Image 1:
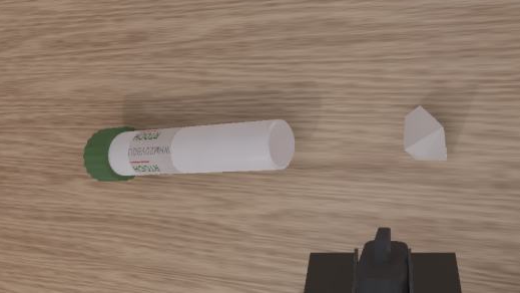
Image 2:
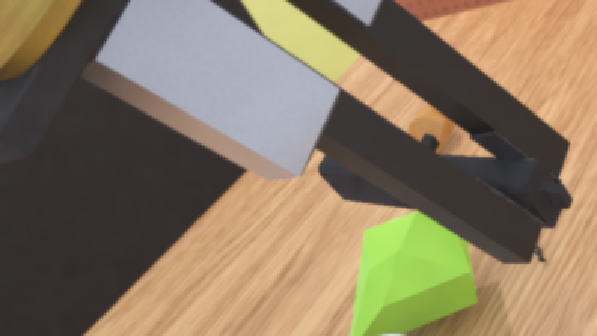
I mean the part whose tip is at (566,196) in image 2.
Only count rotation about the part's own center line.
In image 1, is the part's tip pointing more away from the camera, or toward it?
Toward

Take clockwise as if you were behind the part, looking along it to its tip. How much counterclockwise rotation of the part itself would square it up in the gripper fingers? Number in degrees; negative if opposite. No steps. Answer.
-7.4

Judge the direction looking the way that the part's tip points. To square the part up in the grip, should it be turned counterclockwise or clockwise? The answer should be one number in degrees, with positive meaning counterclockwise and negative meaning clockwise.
-7.4

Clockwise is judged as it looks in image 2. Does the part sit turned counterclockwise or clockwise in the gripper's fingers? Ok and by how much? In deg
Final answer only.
7.4 degrees clockwise
